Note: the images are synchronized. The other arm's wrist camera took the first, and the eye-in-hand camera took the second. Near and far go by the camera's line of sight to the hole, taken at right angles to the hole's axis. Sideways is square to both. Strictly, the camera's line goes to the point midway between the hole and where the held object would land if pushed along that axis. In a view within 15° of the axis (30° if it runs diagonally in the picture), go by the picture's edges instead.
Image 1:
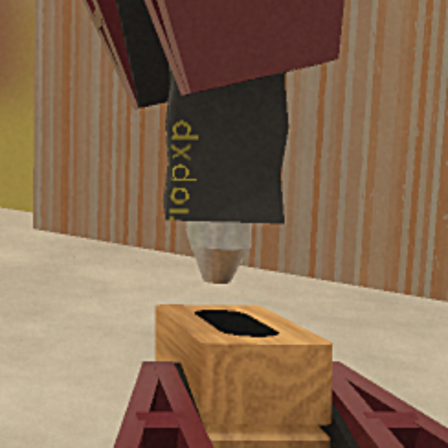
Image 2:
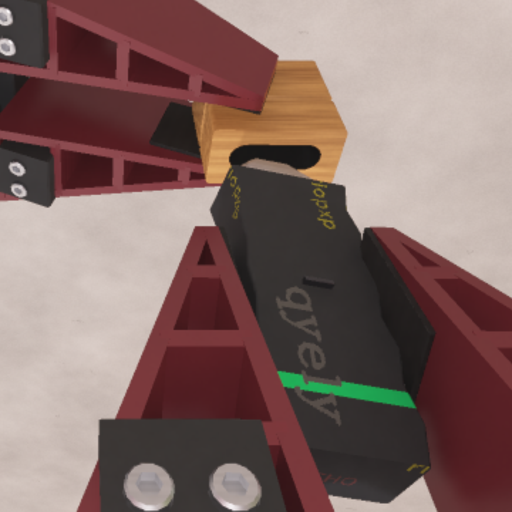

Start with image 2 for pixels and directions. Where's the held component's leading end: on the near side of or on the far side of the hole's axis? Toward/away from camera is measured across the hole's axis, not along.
Near side
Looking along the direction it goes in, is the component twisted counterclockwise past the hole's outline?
No.
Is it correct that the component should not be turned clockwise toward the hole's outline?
Yes
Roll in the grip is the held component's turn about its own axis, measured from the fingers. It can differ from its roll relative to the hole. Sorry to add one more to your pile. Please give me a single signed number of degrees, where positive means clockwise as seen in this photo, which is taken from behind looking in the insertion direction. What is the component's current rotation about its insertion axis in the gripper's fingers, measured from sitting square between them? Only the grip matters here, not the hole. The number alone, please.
11
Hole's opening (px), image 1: (234, 322)
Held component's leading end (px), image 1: (215, 277)
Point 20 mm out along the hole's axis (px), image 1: (236, 179)
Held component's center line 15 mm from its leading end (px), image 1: (219, 166)
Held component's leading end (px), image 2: (268, 167)
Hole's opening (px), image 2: (274, 157)
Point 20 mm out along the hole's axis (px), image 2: (297, 227)
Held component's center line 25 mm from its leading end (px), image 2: (290, 264)
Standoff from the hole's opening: 6.8 mm
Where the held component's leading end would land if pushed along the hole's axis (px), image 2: (262, 145)
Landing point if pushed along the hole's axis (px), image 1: (214, 326)
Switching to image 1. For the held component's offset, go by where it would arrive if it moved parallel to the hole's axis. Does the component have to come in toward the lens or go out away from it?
out
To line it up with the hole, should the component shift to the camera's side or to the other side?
the other side
